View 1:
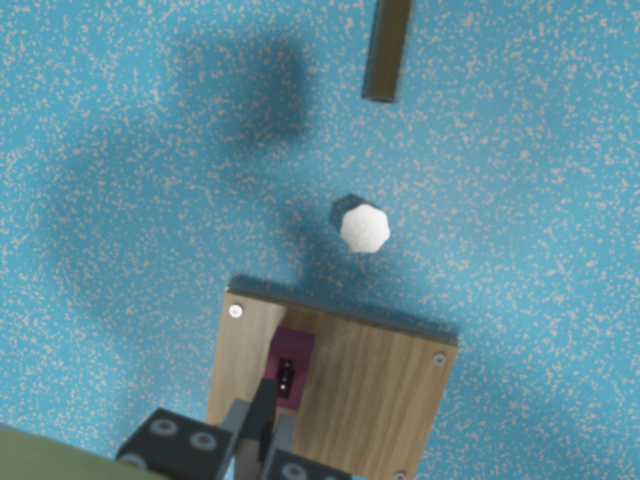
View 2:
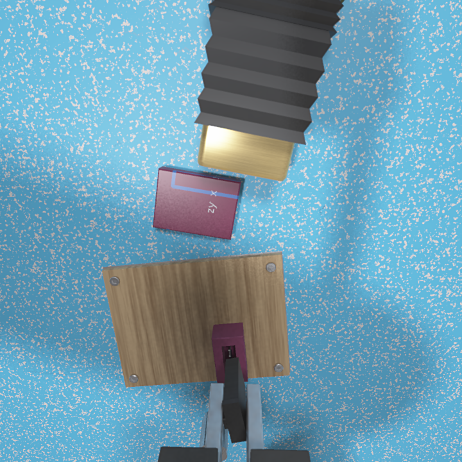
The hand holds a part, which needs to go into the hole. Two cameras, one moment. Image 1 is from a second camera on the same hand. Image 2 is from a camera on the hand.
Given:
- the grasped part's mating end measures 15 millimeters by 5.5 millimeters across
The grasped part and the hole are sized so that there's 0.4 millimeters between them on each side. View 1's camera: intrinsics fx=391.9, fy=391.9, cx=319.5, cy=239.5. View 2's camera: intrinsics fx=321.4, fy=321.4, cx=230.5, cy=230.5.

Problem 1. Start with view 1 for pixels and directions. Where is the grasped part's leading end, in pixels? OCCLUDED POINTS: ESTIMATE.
(269, 398)
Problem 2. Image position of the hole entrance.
(284, 378)
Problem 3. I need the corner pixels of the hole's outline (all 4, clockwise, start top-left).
(279, 356), (297, 360), (289, 400), (271, 395)
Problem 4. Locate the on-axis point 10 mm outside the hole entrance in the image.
(278, 397)
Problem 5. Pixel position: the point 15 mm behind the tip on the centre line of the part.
(257, 432)
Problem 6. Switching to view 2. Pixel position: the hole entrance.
(230, 360)
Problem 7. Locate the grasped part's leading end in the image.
(235, 372)
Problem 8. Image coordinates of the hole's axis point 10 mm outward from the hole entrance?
(229, 375)
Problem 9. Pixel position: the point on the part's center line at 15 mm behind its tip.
(235, 398)
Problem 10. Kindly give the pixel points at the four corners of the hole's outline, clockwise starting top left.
(221, 346), (235, 345), (238, 375), (225, 376)
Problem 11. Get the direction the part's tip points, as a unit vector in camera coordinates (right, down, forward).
[0.02, -0.23, 0.97]
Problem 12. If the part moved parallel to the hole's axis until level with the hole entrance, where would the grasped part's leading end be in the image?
(235, 358)
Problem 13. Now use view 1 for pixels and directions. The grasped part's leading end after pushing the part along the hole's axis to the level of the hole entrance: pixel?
(275, 379)
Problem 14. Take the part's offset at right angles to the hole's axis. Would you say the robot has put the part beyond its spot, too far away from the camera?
Yes
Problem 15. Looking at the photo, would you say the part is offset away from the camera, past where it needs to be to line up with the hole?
Yes
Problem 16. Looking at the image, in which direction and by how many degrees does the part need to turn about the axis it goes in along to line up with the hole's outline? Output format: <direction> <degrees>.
clockwise 6
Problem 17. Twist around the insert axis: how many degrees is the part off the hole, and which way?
6°, counterclockwise
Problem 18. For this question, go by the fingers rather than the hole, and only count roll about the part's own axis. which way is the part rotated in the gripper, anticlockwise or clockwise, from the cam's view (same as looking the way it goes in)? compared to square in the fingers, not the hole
anticlockwise
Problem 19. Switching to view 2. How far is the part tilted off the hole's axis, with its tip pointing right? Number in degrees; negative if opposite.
0
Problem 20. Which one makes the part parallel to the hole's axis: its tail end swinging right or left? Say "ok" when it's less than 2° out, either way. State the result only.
ok
